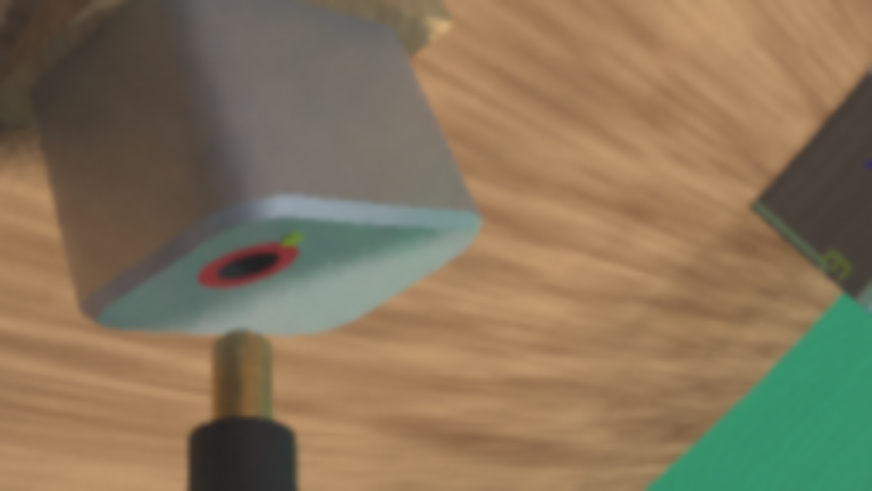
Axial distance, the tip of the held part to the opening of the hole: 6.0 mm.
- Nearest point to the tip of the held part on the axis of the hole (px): x=267, y=322
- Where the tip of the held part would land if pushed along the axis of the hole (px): x=223, y=284
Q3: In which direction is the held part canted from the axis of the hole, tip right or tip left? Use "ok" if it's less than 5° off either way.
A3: Right
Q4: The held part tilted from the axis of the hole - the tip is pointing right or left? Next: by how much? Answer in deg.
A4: 14° right
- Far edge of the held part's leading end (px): x=243, y=349
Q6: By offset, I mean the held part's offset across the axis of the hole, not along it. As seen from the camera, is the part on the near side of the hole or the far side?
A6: far
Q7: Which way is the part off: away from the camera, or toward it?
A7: away
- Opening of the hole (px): x=248, y=265
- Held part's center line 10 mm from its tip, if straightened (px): x=273, y=434
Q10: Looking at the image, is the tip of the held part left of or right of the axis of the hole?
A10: Left
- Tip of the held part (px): x=241, y=339
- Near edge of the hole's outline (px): x=245, y=254
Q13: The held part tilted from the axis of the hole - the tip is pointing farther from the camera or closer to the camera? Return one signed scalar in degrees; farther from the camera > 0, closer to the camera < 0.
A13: 16
